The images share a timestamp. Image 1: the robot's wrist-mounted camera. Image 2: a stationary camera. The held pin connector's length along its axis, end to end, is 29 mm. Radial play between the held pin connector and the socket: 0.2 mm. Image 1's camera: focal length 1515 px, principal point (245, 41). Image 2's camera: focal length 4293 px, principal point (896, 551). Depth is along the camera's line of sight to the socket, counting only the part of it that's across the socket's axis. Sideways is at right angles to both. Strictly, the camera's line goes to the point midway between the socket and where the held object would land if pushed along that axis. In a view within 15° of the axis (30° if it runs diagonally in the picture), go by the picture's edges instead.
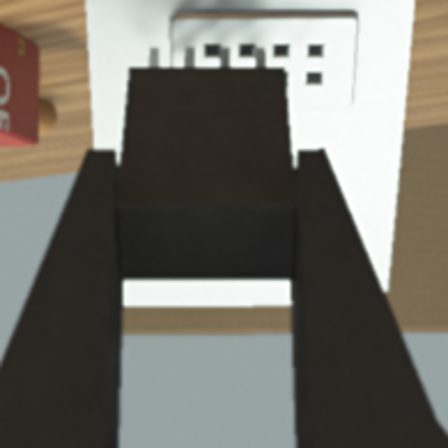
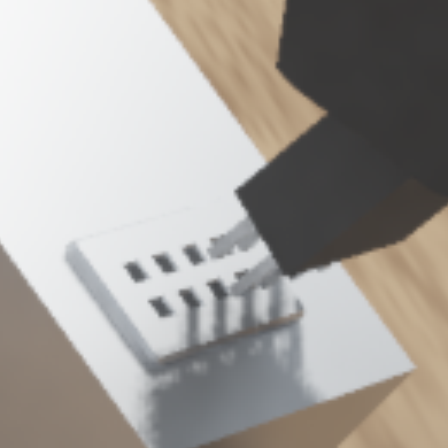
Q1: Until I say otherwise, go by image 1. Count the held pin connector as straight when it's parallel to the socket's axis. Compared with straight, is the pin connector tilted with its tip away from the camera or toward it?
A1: It's tilted with its tip away from the camera.
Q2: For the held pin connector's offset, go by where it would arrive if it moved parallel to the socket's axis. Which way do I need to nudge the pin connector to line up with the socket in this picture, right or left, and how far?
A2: Right, 5.7 mm
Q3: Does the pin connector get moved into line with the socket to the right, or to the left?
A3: right
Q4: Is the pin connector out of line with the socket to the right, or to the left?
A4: left
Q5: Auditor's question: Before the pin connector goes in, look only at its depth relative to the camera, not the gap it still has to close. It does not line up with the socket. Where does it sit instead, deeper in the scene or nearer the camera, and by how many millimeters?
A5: Nearer the camera, 1.8 mm
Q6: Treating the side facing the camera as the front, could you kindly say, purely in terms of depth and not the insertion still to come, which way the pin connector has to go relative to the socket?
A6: Toward the back
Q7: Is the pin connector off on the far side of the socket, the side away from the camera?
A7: No
